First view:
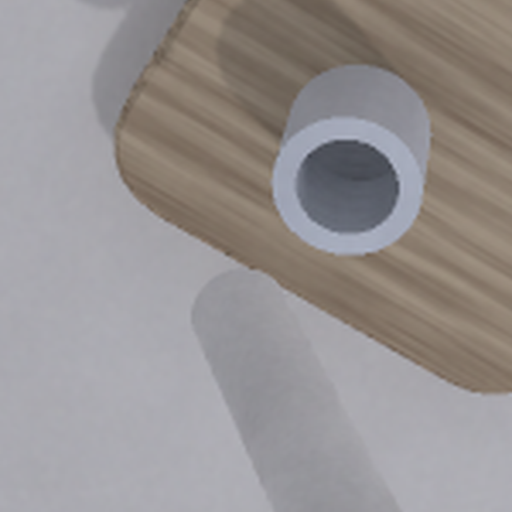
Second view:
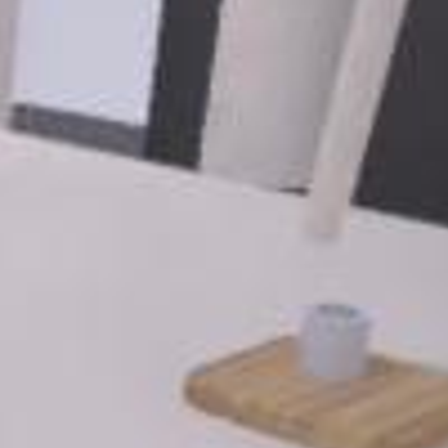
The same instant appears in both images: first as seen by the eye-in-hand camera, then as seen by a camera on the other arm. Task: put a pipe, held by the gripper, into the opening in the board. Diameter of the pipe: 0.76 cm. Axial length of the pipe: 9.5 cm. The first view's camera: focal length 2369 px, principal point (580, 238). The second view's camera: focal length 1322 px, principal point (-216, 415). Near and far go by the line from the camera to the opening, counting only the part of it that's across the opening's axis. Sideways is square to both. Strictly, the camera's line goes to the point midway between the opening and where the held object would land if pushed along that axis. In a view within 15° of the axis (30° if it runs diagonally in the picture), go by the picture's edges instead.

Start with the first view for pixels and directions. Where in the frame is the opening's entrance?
(347, 187)
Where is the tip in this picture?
(239, 313)
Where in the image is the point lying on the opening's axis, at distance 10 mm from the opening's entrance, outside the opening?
(336, 239)
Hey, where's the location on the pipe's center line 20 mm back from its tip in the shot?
(295, 427)
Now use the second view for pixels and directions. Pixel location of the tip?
(318, 234)
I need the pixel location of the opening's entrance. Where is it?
(338, 310)
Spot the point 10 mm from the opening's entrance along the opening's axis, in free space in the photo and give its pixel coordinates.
(348, 259)
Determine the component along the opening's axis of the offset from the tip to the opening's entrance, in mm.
13
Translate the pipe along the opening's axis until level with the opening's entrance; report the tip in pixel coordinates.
(307, 297)
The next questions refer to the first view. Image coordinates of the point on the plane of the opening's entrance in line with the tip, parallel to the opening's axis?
(259, 243)
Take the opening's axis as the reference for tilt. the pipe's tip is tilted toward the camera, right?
no
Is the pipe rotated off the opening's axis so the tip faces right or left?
Left
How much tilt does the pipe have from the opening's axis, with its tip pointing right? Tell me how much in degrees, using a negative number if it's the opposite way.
-18
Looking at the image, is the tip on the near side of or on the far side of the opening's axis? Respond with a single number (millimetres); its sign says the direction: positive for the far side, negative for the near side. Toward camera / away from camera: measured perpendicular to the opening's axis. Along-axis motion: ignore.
+7
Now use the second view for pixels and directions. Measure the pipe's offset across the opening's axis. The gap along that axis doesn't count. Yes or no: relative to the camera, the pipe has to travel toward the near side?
Yes
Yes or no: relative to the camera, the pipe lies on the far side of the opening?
Yes
